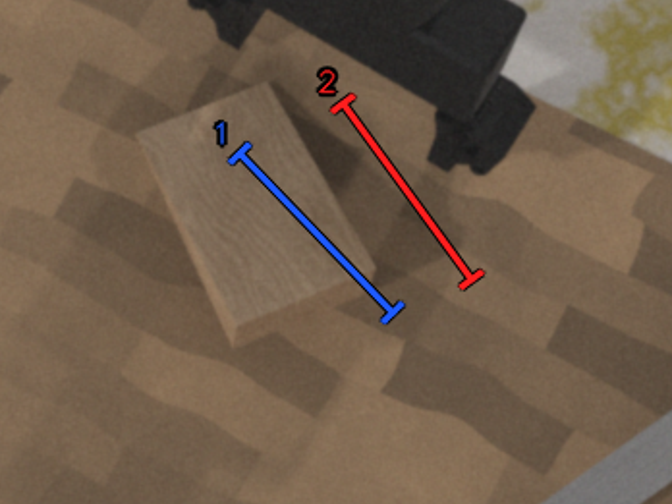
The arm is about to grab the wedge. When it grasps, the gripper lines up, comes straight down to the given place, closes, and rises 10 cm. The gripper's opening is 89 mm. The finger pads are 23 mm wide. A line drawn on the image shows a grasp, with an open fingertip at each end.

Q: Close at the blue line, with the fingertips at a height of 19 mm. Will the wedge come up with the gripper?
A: No.
